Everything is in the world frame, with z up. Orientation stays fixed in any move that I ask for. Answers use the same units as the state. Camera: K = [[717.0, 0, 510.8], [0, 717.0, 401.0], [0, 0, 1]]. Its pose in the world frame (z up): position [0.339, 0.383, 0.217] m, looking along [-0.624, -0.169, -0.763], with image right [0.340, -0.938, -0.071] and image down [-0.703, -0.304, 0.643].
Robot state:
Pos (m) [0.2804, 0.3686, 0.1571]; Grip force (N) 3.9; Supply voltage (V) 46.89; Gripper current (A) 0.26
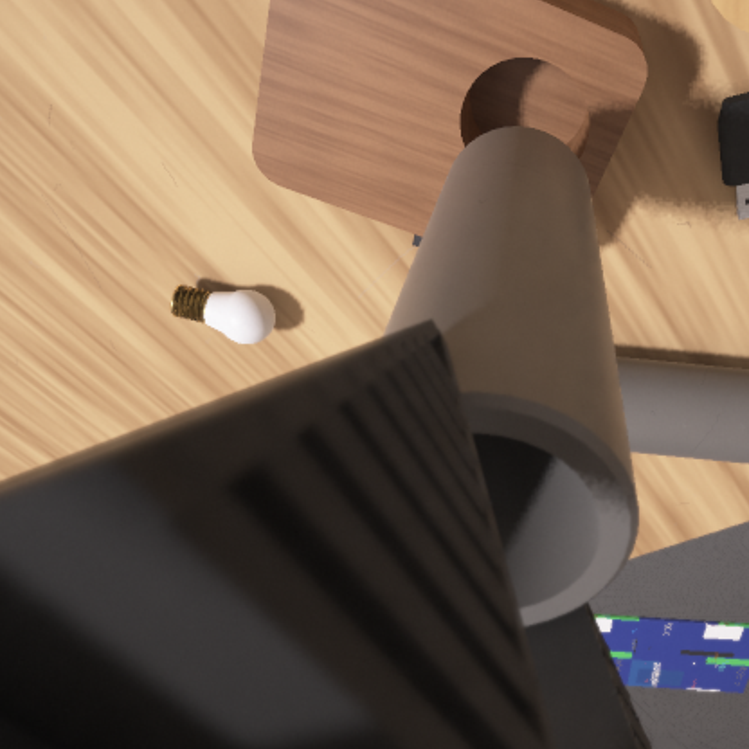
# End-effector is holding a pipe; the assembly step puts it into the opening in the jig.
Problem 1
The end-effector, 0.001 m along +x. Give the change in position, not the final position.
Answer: [0.0010, 0.0000, 0.0000]

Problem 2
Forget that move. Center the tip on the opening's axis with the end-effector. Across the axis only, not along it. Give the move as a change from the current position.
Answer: [0.0047, 0.0021, 0.0000]
